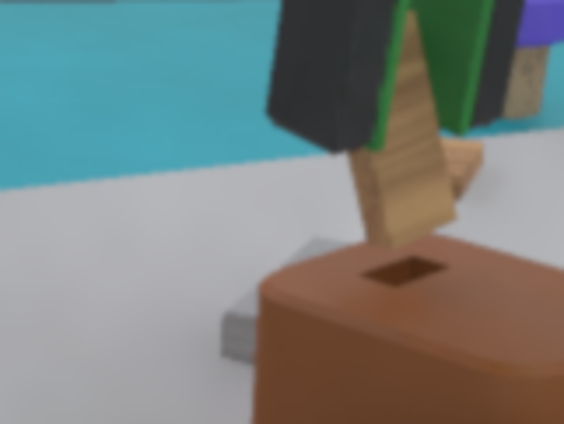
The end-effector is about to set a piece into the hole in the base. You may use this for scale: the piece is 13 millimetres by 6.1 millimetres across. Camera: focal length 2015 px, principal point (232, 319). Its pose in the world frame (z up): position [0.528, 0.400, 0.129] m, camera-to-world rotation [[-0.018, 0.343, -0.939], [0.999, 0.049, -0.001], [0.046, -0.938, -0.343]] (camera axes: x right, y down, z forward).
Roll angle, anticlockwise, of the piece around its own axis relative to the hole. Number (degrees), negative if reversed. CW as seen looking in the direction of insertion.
-12.7
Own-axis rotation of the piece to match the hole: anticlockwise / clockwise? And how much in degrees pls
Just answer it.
12.7° anticlockwise
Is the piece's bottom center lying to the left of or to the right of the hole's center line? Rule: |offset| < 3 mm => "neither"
neither
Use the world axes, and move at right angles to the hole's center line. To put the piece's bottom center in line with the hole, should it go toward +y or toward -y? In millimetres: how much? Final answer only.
0.7 mm -y
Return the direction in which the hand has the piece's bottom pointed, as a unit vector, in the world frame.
[0.03, 0.28, -0.96]
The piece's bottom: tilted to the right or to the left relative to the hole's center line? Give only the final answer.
right
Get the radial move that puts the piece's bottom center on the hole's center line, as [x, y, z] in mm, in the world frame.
[-0.6, -0.7, 0.0]
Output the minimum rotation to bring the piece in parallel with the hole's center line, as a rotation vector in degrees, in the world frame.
[-16, 2, 0]
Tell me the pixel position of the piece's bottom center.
(412, 232)
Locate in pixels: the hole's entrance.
(404, 271)
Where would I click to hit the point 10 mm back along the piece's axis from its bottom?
(398, 167)
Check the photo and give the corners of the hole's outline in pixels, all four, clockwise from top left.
(355, 275), (413, 255), (453, 266), (395, 287)
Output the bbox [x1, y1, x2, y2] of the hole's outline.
[355, 255, 453, 287]
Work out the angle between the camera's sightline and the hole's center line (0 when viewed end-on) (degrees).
71.6
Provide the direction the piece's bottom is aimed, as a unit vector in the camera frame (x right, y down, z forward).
[0.23, 0.92, 0.30]
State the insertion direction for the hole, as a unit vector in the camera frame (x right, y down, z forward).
[-0.05, 0.94, 0.34]
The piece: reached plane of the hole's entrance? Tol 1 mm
no
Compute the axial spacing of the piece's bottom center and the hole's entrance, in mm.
6.2
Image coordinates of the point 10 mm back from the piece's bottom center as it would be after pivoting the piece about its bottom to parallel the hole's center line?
(418, 166)
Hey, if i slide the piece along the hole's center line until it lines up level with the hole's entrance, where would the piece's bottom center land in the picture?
(409, 272)
